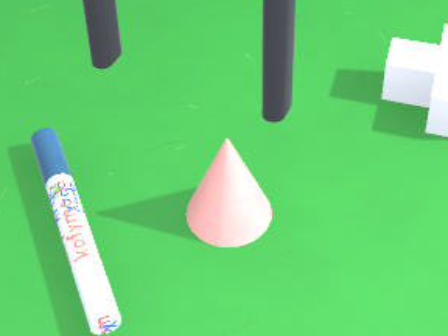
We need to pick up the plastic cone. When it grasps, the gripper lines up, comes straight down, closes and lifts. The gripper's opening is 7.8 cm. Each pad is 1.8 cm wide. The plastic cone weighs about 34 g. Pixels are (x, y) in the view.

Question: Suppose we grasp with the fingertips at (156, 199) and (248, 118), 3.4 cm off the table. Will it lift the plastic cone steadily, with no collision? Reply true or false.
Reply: false
